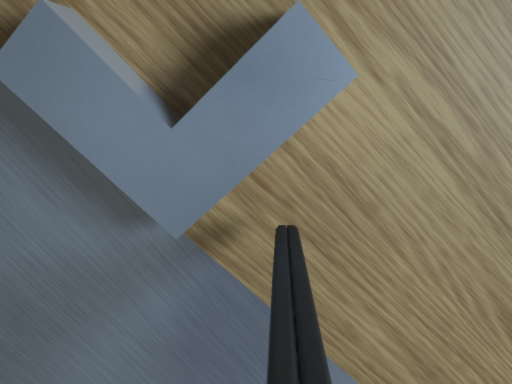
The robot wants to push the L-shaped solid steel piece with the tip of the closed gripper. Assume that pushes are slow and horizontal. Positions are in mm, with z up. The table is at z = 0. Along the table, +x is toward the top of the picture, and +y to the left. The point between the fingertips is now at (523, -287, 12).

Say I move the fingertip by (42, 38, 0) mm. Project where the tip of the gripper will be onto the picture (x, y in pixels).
(172, 109)

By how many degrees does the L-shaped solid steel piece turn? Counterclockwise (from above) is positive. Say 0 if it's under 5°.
0
